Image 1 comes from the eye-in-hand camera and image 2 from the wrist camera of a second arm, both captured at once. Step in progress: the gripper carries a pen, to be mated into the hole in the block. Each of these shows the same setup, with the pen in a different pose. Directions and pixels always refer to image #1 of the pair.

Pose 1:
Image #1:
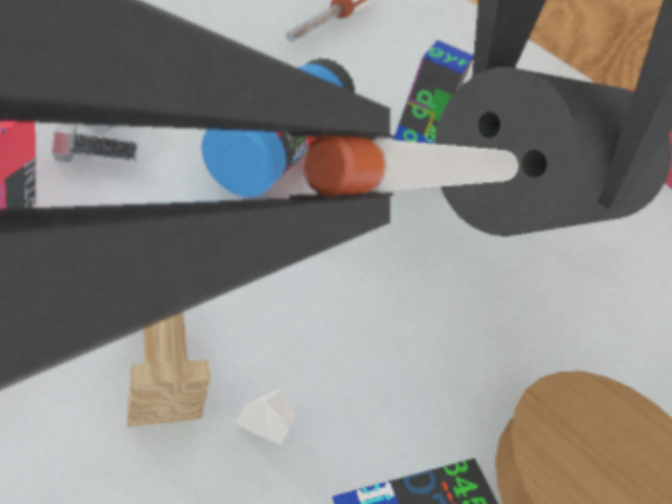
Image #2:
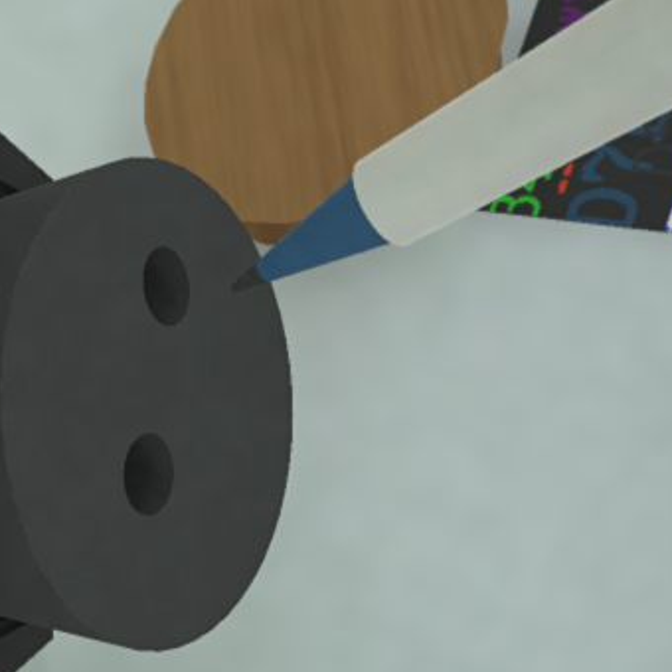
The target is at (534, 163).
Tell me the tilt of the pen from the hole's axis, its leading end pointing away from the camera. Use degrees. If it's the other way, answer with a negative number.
+19
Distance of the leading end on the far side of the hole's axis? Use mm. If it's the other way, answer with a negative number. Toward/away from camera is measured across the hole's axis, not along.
+1.7
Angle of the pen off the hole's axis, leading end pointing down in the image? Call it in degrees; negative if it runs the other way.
0
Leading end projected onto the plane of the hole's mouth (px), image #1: (529, 165)
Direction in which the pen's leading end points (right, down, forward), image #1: [0.40, -0.01, 0.92]
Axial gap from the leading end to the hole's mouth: 8.1 mm

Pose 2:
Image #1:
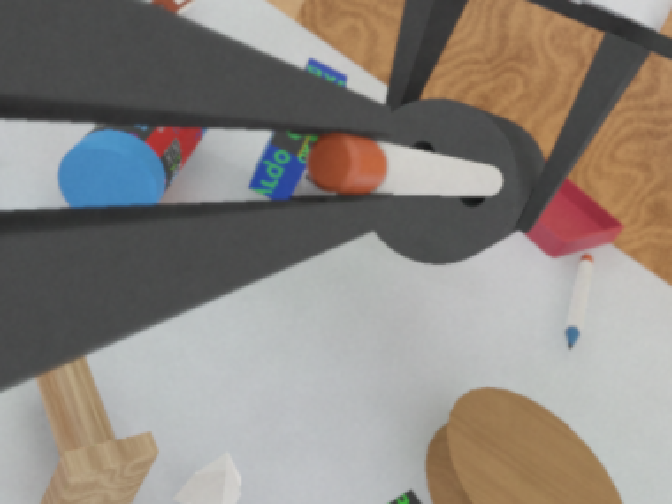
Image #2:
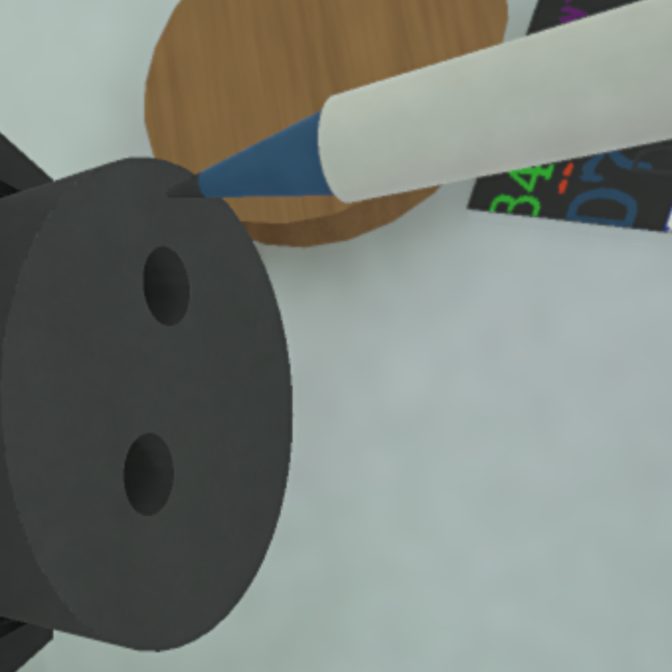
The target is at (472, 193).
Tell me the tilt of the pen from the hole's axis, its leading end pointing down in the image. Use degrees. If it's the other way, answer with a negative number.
+3
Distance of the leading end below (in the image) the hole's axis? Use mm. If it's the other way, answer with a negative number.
-4.2
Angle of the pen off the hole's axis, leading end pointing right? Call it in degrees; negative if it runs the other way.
+1
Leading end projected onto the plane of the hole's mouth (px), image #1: (503, 181)
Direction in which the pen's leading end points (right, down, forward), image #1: [0.35, 0.04, 0.94]
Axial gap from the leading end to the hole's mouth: 6.6 mm

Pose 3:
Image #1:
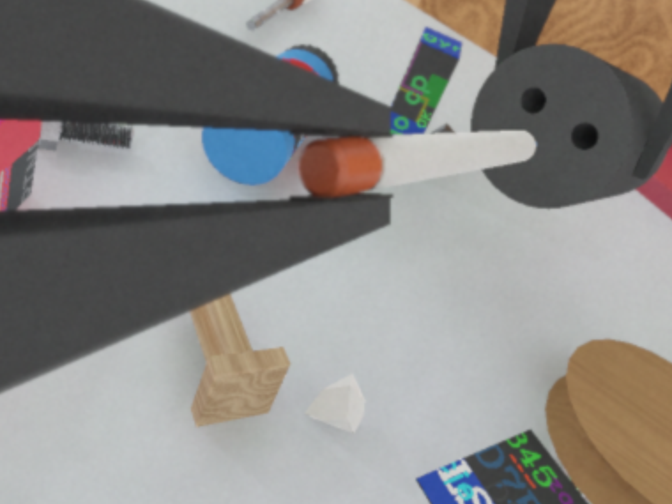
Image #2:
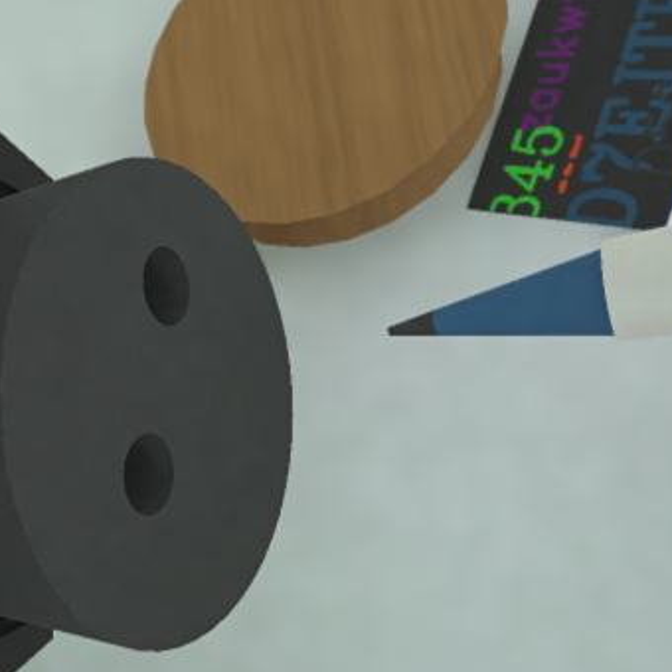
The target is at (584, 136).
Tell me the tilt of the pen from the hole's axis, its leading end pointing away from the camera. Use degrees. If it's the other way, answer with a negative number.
+5
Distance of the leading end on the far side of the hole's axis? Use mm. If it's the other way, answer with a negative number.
+8.9
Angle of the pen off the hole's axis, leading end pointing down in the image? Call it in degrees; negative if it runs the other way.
-2
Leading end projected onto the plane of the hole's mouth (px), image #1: (558, 145)
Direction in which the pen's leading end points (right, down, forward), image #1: [0.45, -0.06, 0.89]
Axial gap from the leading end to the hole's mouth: 23.3 mm
